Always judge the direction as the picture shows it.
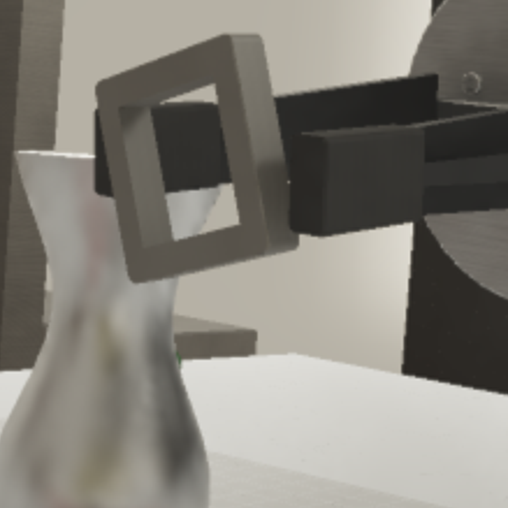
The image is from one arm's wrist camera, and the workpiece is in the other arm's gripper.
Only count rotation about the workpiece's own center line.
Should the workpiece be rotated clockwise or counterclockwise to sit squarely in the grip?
clockwise
